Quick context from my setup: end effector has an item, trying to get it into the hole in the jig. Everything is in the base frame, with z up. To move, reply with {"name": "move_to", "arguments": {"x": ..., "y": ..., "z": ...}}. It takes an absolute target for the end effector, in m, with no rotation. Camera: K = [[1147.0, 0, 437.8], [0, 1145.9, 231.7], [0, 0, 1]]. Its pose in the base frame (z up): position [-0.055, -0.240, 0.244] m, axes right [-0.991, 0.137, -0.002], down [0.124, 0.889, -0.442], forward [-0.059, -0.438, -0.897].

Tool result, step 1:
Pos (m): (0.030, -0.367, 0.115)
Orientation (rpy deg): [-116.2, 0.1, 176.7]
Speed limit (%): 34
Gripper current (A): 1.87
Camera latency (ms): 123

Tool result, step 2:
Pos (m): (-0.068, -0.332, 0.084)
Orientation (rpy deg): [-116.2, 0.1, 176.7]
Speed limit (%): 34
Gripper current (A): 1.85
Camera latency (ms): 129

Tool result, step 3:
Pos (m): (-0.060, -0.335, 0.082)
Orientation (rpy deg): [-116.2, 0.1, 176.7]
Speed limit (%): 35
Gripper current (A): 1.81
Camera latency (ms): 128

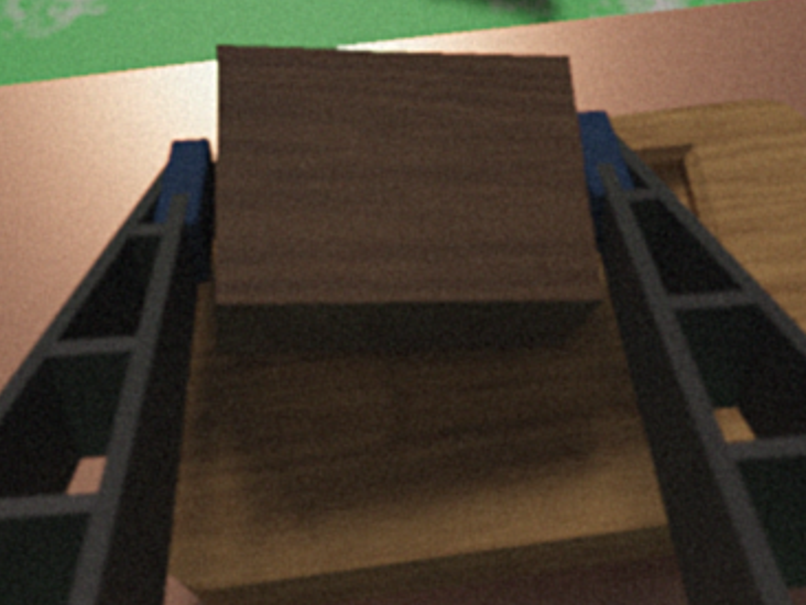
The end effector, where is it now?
(-0.060, -0.335, 0.082)
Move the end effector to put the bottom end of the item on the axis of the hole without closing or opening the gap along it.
{"name": "move_to", "arguments": {"x": -0.086, "y": -0.325, "z": 0.082}}
